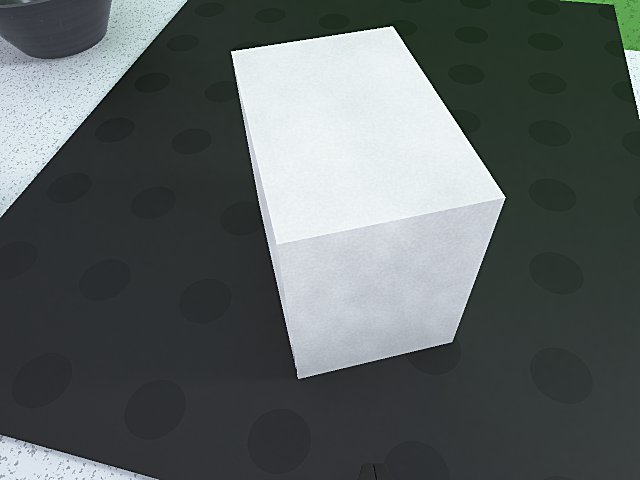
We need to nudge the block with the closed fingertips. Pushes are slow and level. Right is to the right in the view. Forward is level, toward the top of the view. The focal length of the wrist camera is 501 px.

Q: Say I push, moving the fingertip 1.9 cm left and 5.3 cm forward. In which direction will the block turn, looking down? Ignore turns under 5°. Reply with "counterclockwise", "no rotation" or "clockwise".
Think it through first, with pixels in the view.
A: The push goes from (373, 471) to (309, 312).
In the view, it goes mostly up.
The center of mass is at (345, 202). Projected to the push's height, it's at (345, 245).
The push's line passes left of the center of mass.
Pushing up, left of the center of mass, turns it clockwise.
Answer: clockwise
